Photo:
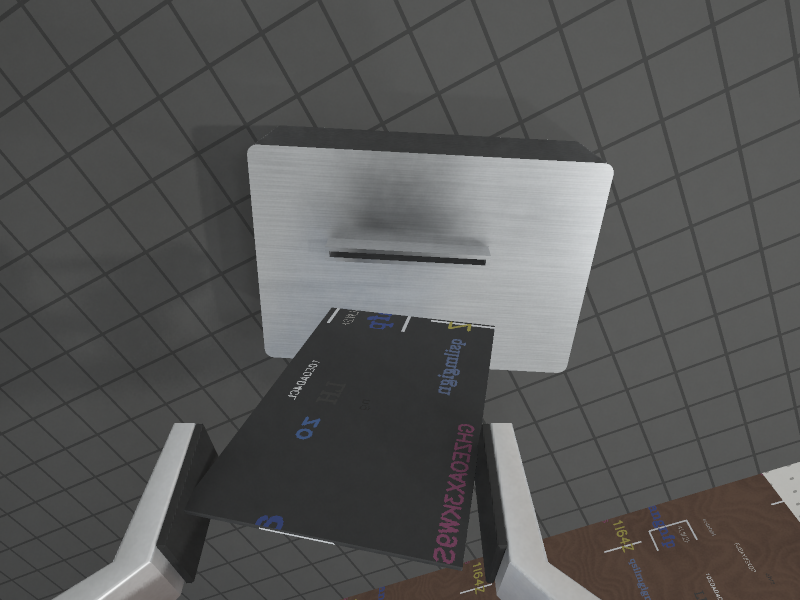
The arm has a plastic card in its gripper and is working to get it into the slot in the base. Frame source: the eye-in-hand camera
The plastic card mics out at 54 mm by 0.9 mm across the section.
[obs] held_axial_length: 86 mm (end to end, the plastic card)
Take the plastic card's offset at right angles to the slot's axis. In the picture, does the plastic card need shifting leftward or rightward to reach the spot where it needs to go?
It needs shifting leftward.
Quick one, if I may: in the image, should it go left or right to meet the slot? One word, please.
left
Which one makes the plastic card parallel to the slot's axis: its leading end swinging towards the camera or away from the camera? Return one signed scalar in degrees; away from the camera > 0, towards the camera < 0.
-1
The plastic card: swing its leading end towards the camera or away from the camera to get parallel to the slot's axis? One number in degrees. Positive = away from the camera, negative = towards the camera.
-1
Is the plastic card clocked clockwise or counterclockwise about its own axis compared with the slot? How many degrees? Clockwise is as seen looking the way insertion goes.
Counterclockwise, 3 degrees
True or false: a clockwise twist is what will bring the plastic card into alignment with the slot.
True
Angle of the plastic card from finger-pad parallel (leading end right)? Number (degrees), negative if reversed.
+13
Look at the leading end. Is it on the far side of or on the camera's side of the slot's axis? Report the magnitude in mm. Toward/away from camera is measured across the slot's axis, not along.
Far side, 11.0 mm
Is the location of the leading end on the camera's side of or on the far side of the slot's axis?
Far side
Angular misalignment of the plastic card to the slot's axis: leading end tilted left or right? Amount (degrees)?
Right, 11 degrees
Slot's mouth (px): (407, 258)
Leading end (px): (410, 317)
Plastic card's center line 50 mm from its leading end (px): (368, 413)
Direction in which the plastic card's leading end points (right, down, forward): [0.22, -0.43, 0.87]
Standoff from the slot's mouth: 22.4 mm
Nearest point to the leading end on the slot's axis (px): (406, 286)
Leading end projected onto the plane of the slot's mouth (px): (411, 286)
